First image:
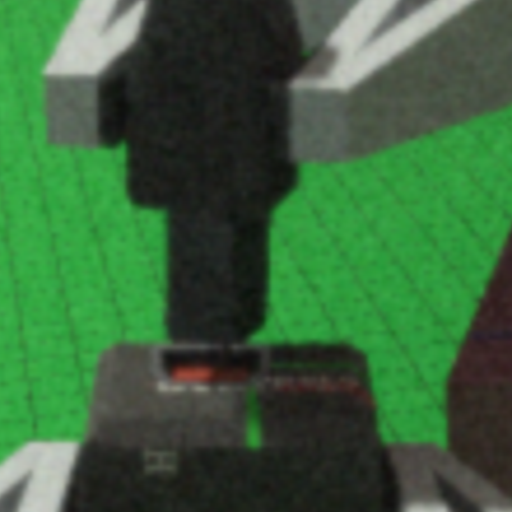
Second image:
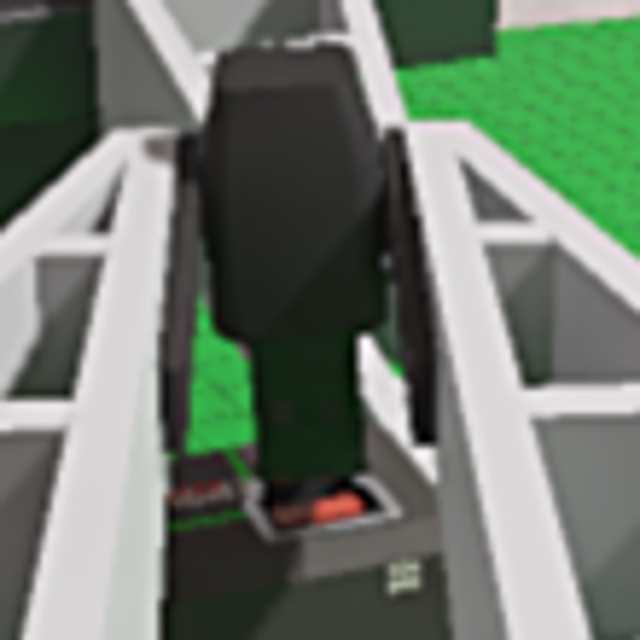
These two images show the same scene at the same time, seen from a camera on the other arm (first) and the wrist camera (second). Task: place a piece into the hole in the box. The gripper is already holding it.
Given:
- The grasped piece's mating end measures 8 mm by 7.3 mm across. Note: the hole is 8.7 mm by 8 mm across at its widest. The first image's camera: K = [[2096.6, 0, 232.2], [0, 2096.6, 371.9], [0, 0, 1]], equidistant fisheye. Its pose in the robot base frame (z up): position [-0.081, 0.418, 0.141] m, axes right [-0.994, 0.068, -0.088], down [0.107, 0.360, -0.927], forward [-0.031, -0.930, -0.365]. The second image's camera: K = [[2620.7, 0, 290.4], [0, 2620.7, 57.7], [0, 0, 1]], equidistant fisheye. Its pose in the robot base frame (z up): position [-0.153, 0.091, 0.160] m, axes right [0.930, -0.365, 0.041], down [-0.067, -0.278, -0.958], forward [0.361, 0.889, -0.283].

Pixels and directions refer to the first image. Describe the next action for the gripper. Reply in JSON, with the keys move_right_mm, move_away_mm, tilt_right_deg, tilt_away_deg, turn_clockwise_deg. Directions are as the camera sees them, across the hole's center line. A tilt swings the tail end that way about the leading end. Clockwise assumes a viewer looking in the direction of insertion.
{"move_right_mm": 0.0, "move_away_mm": 0.3, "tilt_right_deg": -2, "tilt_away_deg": 0, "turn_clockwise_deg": -17}
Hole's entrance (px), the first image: [210, 365]
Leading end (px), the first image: [210, 331]
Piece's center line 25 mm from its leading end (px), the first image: [218, 44]
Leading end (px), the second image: [312, 458]
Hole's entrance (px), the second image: [315, 500]
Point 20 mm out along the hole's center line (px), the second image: [304, 247]
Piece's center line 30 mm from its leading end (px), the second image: [283, 68]
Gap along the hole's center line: 3 mm
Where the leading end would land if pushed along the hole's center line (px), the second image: [314, 498]
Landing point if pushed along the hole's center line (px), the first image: [211, 367]
